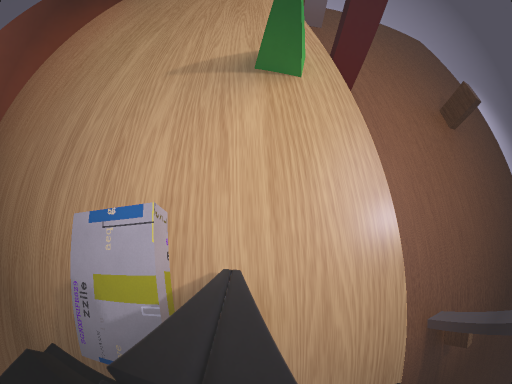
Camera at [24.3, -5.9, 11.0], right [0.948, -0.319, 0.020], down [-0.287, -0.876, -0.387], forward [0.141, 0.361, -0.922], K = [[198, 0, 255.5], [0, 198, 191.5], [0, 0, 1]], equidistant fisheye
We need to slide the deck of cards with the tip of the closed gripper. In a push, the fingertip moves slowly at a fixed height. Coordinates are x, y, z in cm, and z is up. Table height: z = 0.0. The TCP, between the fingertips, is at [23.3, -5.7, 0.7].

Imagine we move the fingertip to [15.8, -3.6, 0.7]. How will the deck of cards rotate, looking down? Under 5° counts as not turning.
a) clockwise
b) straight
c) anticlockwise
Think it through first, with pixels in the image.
The push goes from [232, 273] to [108, 264].
In the image, it goes mostly left.
The center of mass is at [116, 289].
The push's line passes above the center of mass.
Pushing left, above the center of mass, turns it counterclockwise.
Answer: c

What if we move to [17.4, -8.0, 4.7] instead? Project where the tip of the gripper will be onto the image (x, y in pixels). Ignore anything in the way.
[102, 352]
